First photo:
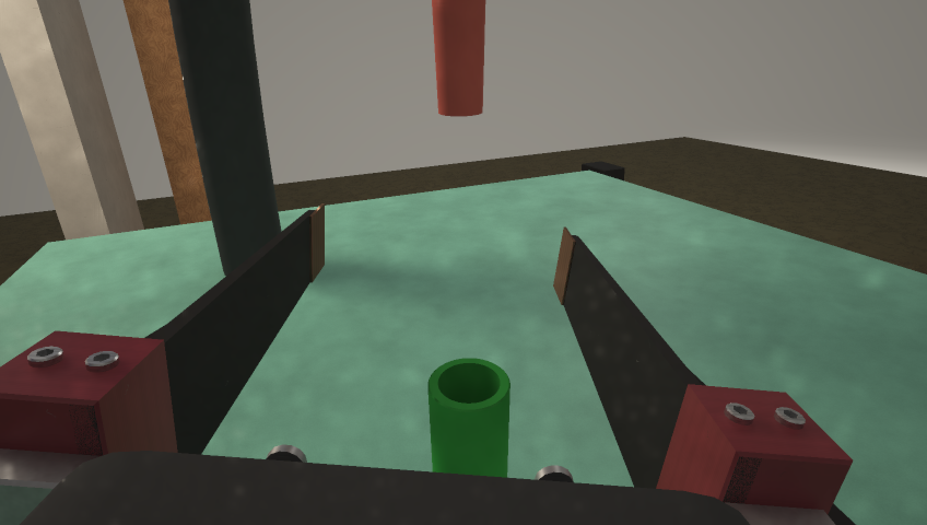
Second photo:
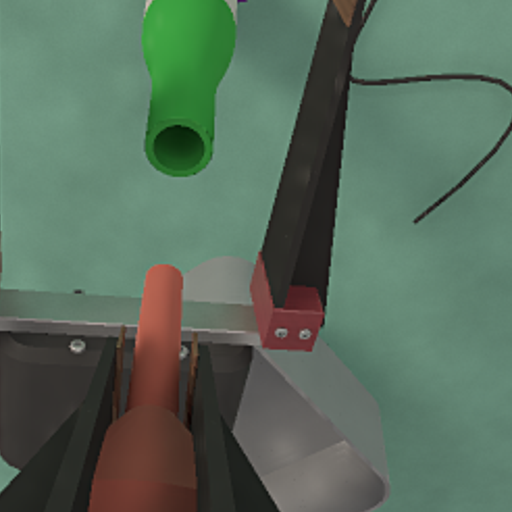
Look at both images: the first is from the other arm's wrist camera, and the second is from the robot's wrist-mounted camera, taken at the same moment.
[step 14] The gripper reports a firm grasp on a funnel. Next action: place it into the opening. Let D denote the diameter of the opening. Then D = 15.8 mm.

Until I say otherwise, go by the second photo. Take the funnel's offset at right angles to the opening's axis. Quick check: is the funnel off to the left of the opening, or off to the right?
It's off to the left.
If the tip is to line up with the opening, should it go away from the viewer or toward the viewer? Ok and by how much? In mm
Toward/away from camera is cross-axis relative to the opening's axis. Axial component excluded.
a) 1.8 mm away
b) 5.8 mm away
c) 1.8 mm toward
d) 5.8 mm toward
b
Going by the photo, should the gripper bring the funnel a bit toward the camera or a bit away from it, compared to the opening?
A bit away from the camera, 5.8 mm.
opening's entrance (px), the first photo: (469, 382)
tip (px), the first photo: (460, 112)
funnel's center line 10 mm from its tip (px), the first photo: (459, 60)
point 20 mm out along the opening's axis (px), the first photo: (468, 314)
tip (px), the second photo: (164, 278)
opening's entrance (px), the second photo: (178, 148)
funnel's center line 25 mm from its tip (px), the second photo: (157, 351)
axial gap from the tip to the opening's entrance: 65.5 mm
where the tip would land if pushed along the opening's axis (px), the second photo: (178, 131)
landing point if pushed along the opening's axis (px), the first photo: (464, 368)
